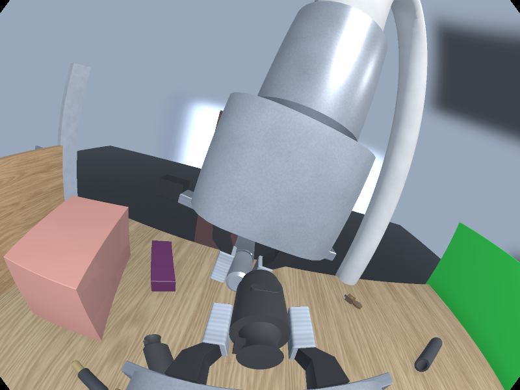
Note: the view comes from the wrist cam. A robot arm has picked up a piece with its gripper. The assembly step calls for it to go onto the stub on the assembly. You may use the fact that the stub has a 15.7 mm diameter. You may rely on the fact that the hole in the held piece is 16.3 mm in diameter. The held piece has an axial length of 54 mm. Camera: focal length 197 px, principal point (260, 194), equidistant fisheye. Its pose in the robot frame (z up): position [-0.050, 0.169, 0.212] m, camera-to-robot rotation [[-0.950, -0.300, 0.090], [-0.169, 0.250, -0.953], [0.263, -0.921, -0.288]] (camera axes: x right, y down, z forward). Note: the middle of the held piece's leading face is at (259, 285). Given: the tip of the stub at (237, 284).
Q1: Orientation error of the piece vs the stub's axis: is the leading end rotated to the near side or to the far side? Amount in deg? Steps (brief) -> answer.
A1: Leading end at (259, 285)
50 mm back along its center line: (259, 349)
If it were straight, that would be at (259, 349)
The difference has a component of 0.0 px to the near side
At about 1.4 px/mm, that's 0.0 / 1.4 = 0.0 mm
Its rear end leans asin(0.0 / 50) = 0° that way
Final answer: 0°

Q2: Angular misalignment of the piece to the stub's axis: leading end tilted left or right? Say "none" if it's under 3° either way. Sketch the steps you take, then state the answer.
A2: Leading end at (259, 285)
50 mm back along its center line: (259, 349)
If it were straight, that would be at (259, 349)
The difference has a component of 0.0 px right
At about 2.52 px/mm, that's 0.0 / 2.52 = 0.0 mm
Its rear end leans asin(0.0 / 50) = 0° that way
Final answer: none

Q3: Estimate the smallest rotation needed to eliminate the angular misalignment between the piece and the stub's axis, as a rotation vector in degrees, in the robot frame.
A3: [0, 0, 0]

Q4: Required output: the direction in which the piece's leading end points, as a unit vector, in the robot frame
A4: [0.13, -0.98, -0.16]

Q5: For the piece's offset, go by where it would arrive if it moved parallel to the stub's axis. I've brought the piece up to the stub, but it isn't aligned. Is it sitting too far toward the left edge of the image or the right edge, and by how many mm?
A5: The right edge, 13.3 mm

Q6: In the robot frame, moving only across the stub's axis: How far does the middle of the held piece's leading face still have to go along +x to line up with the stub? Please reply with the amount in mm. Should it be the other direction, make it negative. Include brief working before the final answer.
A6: Move right ≈ -13.3 mm, along [-0.97, -0.16, 0.17]
Move to the far side ≈ 0.7 mm, along [-0.19, 0.14, -0.97]
x: -13.3 × -0.97 + 0.7 × -0.19 = 12.8 mm
Final answer: 12.8

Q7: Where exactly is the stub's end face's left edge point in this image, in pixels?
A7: (228, 282)

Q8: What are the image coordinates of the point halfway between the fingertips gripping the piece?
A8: (260, 313)

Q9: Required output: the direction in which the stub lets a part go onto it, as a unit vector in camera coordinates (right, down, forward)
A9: [0.00, -0.13, 0.99]

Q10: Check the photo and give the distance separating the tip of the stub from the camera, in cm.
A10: 12.4 cm

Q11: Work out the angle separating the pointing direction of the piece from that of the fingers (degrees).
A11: 10

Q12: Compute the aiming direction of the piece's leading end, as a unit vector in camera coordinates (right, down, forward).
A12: [0.00, -0.13, 0.99]

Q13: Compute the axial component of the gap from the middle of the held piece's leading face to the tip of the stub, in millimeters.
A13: 0.2

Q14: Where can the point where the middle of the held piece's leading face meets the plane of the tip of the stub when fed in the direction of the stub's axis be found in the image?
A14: (259, 285)
